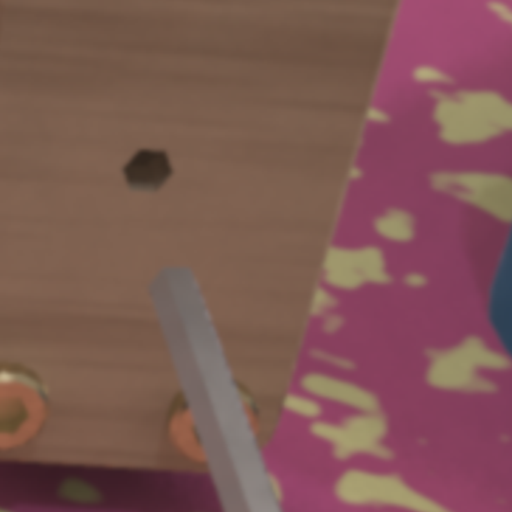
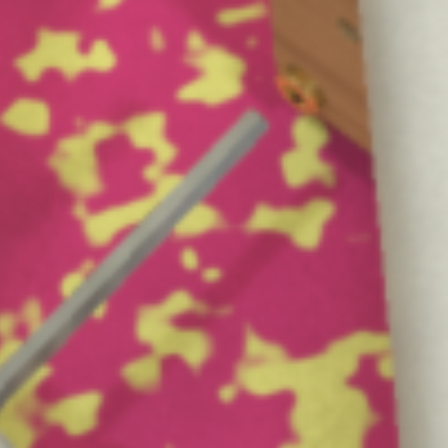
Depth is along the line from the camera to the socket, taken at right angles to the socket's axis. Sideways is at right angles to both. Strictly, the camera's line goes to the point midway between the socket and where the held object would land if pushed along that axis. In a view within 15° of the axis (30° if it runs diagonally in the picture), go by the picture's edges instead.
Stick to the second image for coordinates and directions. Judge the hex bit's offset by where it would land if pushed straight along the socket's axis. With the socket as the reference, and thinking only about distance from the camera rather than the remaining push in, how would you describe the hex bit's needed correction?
Closer to the camera

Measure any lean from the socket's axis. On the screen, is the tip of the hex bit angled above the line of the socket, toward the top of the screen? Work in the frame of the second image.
Yes

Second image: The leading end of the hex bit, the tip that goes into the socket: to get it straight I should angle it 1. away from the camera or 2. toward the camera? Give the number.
1
